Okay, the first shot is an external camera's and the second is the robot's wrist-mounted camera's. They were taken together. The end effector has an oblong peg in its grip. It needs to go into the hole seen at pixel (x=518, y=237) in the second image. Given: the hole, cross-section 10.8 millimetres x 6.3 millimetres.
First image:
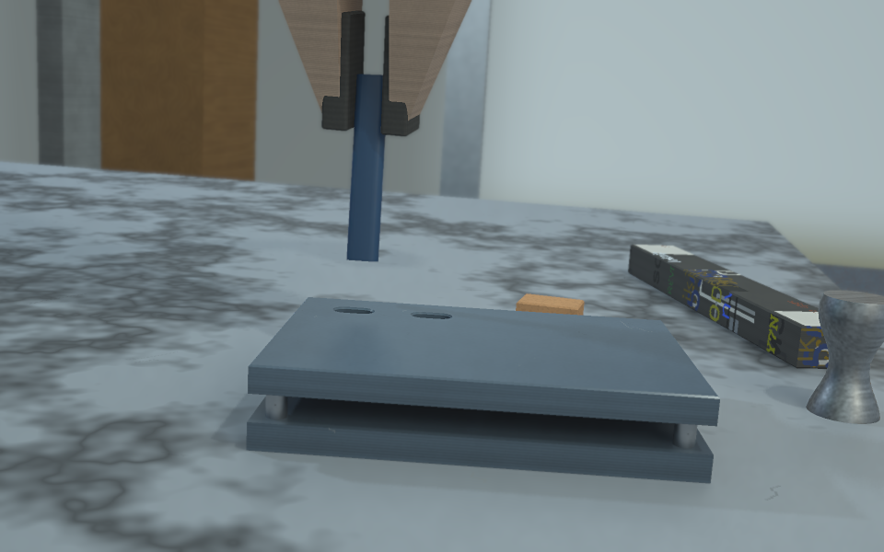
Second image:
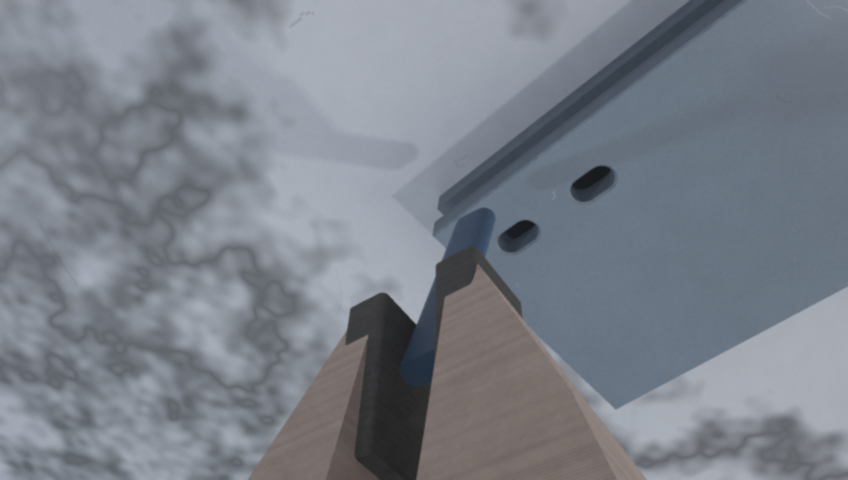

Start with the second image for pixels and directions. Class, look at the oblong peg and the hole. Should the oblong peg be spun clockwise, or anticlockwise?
anticlockwise
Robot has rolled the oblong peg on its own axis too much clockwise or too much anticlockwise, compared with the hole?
clockwise
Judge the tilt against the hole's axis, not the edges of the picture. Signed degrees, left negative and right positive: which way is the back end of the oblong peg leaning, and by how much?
-5°
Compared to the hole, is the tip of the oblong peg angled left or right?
Right.
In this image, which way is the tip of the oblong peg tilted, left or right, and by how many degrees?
Right, 5 degrees
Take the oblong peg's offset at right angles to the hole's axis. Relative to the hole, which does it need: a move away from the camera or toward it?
away
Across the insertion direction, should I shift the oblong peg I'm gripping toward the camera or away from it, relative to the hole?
I should shift it away from the camera.
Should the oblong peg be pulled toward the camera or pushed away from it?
pushed
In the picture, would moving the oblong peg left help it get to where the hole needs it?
No
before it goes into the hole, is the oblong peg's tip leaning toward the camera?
no
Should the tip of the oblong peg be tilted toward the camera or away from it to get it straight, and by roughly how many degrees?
Toward the camera, 6°
